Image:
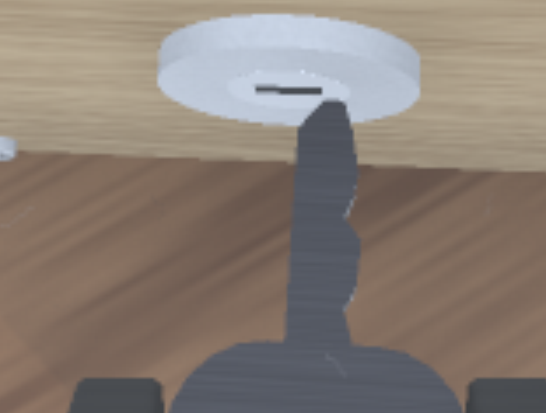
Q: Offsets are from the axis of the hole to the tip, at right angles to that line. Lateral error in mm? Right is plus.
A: 5 mm
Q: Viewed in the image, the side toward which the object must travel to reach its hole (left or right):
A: Left
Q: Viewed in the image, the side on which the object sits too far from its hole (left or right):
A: Right
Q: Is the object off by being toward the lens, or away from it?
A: Toward the lens, 6 mm.
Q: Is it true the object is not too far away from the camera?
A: Yes
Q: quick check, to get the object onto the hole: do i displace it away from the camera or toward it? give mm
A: away from the camera, 6 mm
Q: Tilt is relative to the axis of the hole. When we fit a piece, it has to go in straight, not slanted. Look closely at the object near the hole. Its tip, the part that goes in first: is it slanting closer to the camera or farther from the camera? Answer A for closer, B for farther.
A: B
